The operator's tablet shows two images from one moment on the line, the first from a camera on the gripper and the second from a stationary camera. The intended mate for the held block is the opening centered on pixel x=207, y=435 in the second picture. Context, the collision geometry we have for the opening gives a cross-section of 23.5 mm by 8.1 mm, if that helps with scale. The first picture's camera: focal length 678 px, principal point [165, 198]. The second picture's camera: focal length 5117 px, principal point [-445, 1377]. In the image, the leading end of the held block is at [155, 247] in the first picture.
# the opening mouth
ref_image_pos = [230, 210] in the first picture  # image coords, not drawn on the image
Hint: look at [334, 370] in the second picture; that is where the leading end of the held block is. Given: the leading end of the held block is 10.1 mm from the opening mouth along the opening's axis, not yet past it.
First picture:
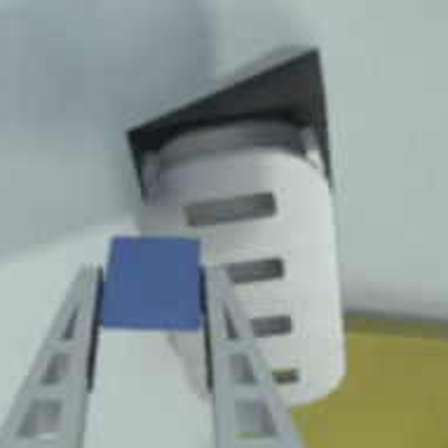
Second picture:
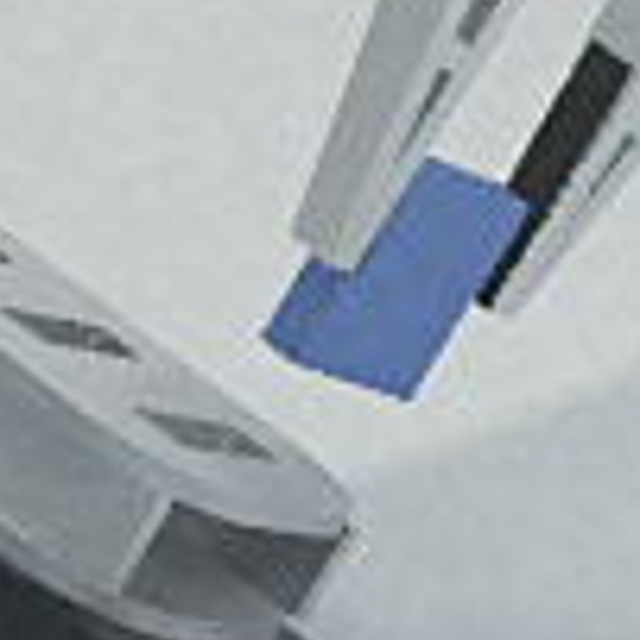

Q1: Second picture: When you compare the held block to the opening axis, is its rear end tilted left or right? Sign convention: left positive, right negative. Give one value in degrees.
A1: 0
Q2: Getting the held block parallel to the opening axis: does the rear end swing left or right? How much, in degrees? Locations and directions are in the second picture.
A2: 0 degrees
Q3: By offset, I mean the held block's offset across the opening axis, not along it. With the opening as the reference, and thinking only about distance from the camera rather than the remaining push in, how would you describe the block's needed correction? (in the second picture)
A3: Closer to the camera
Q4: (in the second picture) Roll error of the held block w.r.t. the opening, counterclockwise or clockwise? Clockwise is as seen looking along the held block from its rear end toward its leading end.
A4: clockwise
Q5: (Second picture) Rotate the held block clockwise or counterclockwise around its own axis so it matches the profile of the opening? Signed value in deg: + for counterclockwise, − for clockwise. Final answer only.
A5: +11
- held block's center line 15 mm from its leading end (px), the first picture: [152, 287]
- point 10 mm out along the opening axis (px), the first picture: [232, 233]
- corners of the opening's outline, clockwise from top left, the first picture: [182, 203], [274, 190], [277, 216], [188, 228]
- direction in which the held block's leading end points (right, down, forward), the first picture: [0.04, -0.56, 0.83]
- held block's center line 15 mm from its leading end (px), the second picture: [405, 255]
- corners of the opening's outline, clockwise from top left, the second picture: [127, 406], [235, 426], [286, 464], [179, 445]
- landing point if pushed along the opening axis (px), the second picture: [287, 446]
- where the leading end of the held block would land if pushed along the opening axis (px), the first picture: [157, 223]
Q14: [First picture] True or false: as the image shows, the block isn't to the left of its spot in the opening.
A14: False
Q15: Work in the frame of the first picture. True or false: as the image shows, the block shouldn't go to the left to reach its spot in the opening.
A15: True
